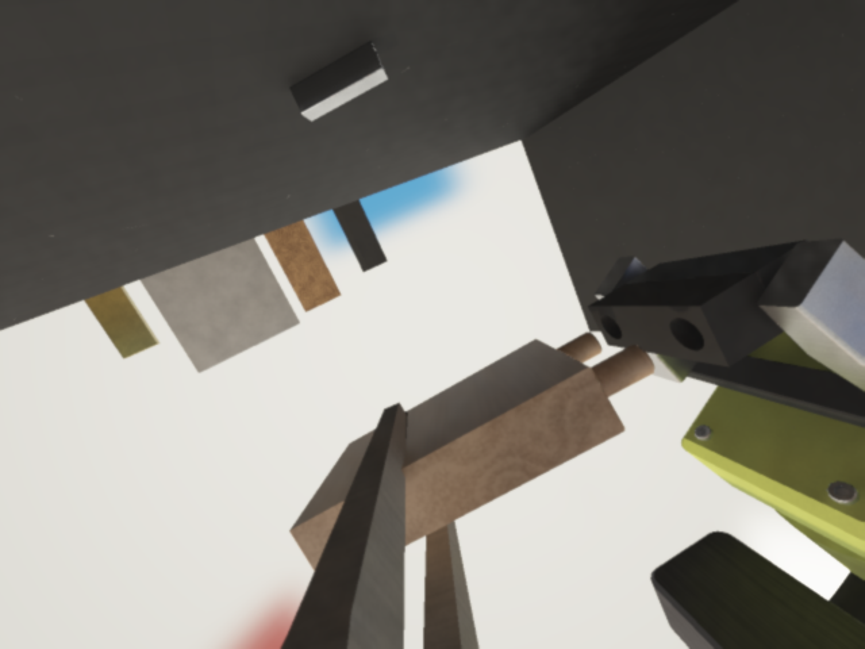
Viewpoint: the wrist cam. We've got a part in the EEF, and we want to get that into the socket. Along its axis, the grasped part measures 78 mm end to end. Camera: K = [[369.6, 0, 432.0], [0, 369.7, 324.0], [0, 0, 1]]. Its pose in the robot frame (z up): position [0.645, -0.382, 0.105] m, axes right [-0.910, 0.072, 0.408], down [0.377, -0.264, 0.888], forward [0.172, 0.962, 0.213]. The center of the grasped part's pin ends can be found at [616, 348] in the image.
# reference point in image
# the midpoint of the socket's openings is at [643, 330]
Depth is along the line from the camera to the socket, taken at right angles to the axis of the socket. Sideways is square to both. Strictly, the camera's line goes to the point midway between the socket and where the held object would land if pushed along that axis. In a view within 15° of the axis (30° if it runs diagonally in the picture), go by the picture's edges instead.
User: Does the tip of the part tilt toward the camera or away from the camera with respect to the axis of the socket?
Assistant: Toward
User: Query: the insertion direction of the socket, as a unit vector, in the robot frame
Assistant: [-0.96, 0.27, -0.08]
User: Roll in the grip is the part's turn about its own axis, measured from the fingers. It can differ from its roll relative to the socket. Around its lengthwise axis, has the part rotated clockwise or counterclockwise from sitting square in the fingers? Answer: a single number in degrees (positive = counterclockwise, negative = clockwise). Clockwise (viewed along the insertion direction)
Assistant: 17.2
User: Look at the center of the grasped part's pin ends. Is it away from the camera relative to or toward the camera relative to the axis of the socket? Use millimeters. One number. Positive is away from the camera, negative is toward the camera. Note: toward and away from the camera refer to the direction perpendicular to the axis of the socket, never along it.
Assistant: 0.1
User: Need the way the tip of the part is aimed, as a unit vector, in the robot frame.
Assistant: [-0.99, 0.11, -0.11]
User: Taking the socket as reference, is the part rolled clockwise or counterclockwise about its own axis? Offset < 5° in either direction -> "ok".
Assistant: ok
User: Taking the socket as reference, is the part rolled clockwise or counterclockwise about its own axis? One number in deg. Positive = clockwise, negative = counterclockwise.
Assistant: -3.2
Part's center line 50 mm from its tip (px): [434, 447]
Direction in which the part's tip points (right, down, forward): [0.86, -0.50, -0.09]
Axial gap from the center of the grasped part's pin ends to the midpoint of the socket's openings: 7.9 mm
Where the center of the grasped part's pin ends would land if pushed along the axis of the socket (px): [643, 331]
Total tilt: 9.6°
